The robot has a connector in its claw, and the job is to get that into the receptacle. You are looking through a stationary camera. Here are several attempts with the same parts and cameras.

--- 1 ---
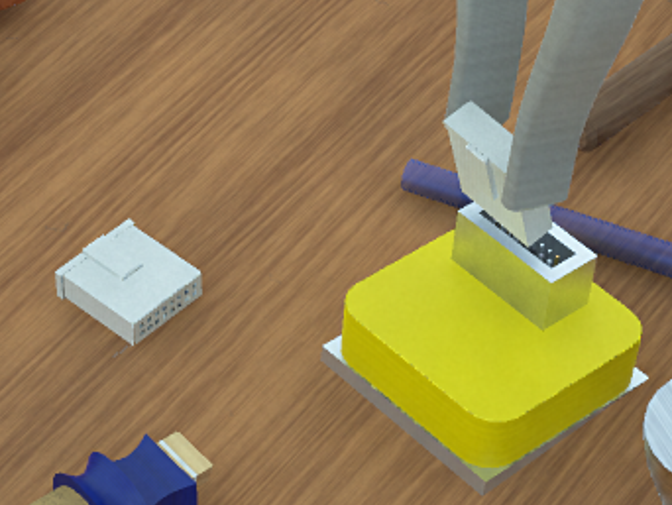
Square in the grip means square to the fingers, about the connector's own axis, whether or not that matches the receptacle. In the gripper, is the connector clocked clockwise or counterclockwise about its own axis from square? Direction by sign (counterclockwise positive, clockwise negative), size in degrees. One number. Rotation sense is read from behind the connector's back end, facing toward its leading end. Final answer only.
+14.5
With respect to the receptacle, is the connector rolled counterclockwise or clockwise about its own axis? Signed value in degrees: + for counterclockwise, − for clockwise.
-3.3
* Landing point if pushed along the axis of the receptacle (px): (504, 226)

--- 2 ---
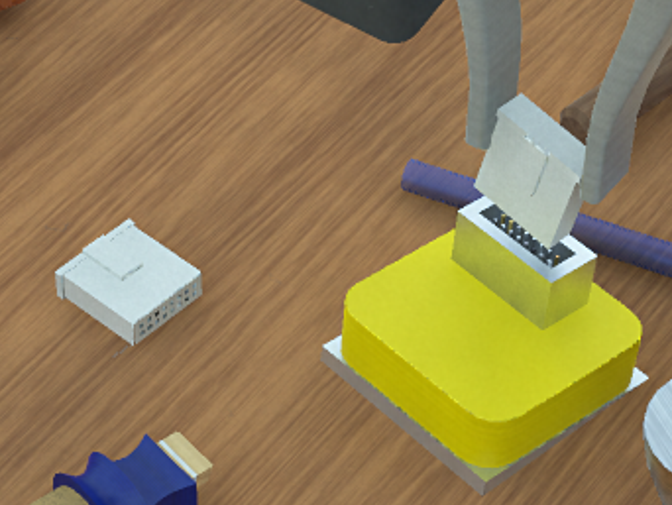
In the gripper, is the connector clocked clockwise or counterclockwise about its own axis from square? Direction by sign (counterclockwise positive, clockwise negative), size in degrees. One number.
-7.7
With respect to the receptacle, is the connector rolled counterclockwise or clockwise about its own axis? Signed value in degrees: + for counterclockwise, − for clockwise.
+5.6
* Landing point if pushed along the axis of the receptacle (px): (517, 235)

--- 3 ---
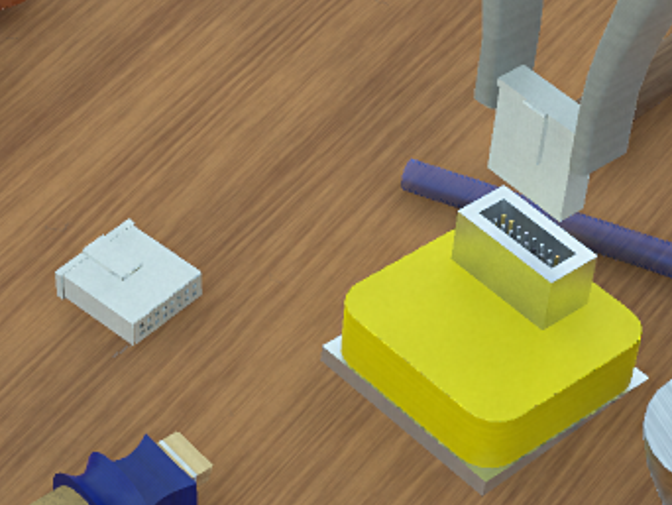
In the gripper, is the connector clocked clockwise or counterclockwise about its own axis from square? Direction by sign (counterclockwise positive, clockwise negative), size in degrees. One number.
0.0
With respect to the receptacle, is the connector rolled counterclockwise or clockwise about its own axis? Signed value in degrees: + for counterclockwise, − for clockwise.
0.0
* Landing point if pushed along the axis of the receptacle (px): (527, 233)

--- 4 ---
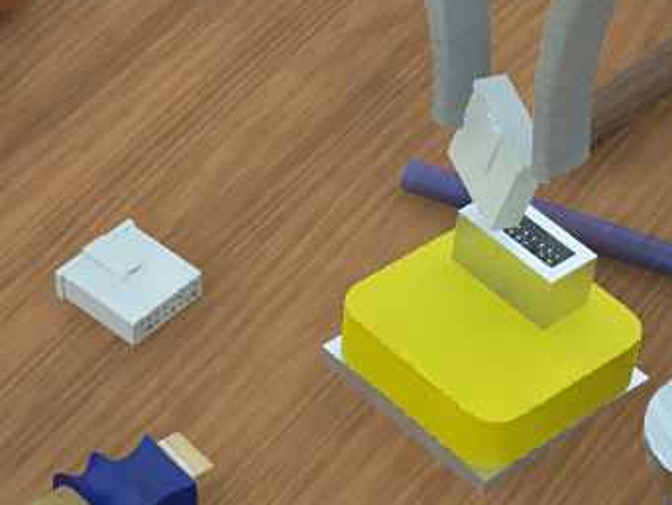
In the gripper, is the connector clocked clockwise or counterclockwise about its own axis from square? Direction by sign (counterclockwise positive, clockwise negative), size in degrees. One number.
-16.4
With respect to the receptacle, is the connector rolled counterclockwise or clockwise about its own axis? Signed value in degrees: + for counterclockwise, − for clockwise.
-16.1
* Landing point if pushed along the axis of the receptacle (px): (478, 214)

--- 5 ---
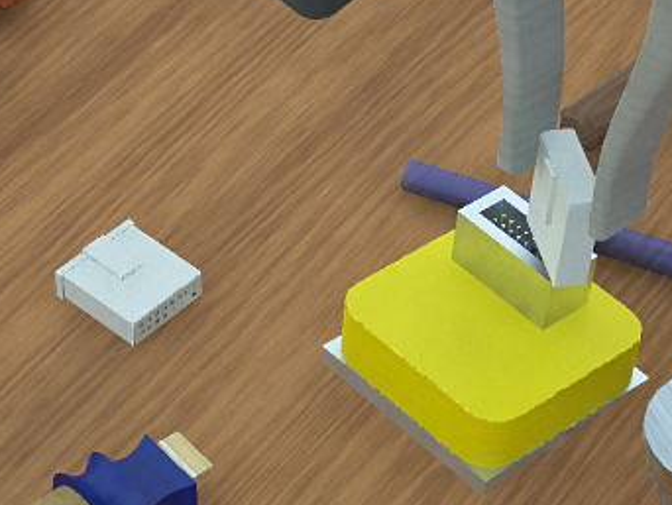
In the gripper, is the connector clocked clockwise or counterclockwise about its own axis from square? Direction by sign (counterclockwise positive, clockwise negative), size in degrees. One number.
-29.3
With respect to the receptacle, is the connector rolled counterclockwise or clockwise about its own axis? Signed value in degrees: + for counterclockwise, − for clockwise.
-29.3
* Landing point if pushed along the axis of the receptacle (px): (554, 260)

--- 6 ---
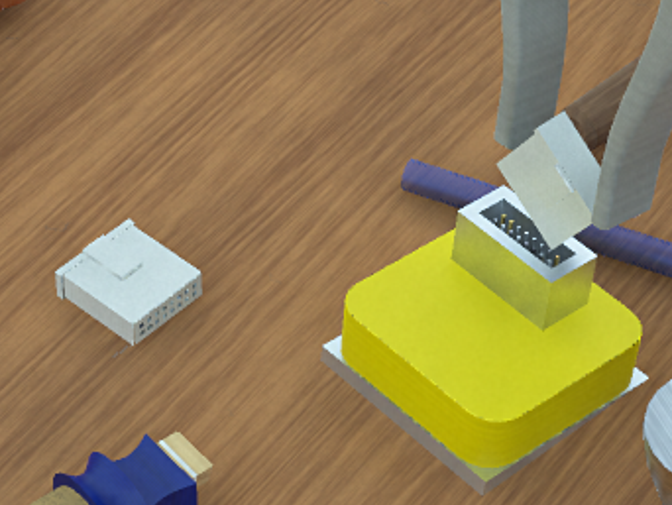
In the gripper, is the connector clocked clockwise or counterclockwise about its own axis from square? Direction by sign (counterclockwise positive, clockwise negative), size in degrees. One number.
+2.1
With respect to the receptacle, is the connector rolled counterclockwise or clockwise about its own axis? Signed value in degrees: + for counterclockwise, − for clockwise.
-0.2
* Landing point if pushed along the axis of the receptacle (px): (531, 226)
